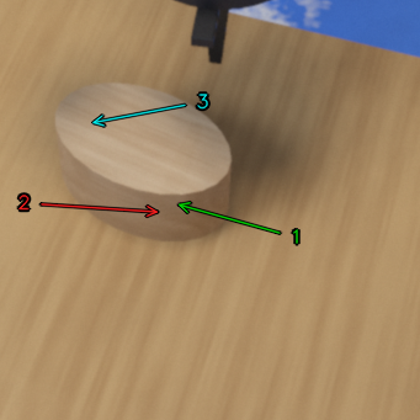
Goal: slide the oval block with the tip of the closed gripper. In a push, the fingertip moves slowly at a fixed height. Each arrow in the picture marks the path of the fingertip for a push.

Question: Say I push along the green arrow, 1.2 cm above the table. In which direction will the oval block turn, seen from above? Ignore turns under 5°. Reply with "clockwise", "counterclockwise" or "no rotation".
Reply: clockwise
